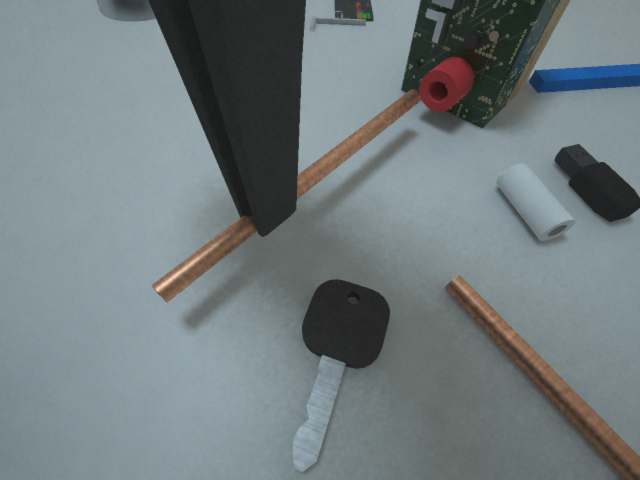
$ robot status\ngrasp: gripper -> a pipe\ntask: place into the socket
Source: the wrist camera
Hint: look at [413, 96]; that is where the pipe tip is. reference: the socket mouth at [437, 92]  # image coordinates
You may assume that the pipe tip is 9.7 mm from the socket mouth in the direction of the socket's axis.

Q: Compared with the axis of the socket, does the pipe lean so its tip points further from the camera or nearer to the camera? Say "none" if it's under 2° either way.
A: none
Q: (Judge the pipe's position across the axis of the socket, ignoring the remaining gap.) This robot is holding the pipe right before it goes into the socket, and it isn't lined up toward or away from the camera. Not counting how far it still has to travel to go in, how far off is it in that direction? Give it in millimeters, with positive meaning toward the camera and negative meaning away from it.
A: -3 mm
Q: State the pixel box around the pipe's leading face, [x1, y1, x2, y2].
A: [407, 89, 420, 104]
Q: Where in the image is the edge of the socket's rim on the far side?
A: [430, 97]
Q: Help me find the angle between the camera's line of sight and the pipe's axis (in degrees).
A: 40
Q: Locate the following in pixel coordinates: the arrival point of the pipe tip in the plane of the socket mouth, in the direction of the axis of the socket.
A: [426, 86]
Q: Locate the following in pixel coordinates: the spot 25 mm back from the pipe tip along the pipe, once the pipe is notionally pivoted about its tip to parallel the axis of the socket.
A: [377, 125]
